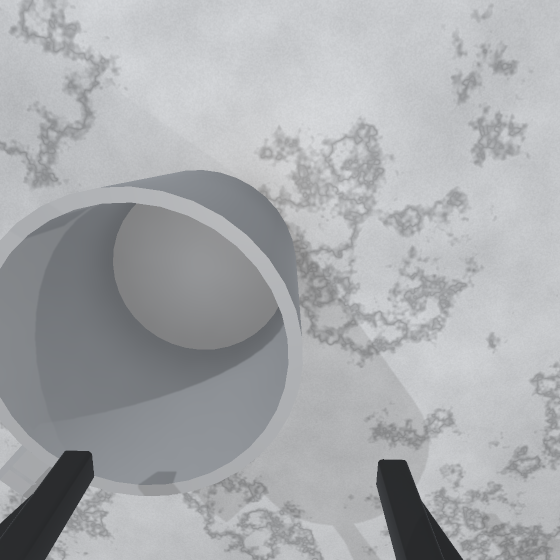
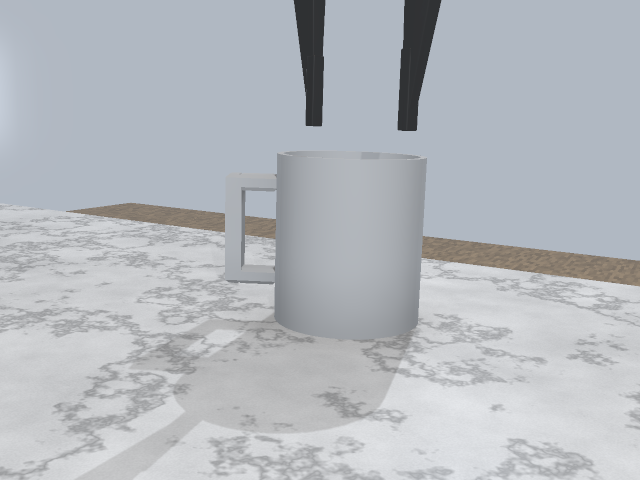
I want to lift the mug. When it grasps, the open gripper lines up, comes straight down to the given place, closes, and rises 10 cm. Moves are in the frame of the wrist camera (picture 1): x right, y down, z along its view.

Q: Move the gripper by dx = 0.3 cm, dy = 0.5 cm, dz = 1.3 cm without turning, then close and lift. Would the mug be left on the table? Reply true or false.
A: true
